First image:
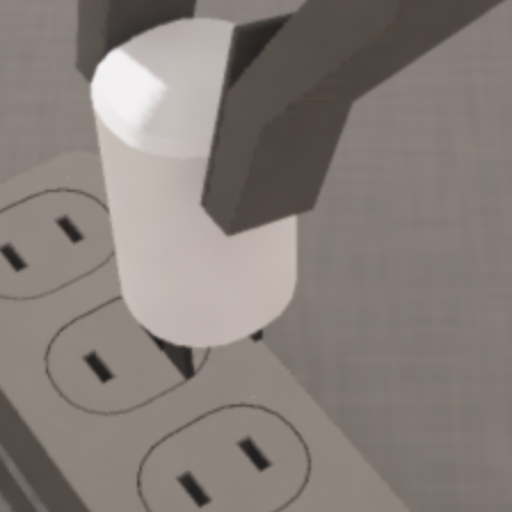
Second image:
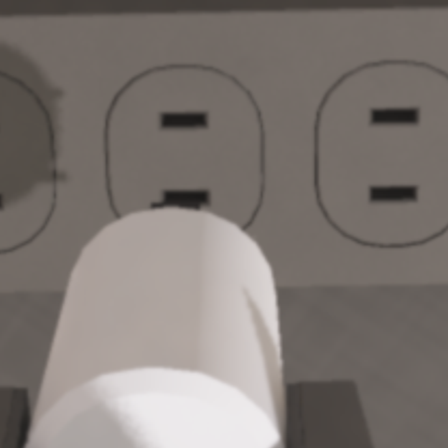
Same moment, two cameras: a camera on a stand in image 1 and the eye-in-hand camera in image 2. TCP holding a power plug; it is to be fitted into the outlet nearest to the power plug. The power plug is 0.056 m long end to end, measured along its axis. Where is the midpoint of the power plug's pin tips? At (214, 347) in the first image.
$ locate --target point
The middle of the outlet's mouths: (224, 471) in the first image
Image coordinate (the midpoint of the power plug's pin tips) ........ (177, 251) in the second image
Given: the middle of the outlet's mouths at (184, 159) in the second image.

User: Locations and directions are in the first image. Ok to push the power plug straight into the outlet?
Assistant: Yes. It's lined up and straight, so slide it straight in.
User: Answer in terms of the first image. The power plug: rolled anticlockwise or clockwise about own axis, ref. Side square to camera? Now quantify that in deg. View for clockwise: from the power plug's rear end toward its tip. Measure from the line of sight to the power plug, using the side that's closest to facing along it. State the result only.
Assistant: 30° anticlockwise
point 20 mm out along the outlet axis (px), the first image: (219, 406)
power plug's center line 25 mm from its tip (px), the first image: (205, 242)
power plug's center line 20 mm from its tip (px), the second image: (171, 321)
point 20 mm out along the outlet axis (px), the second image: (180, 207)
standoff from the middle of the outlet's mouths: 35.8 mm
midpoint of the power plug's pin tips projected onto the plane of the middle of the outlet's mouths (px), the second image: (185, 159)
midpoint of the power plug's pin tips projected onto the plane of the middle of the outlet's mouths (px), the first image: (223, 470)
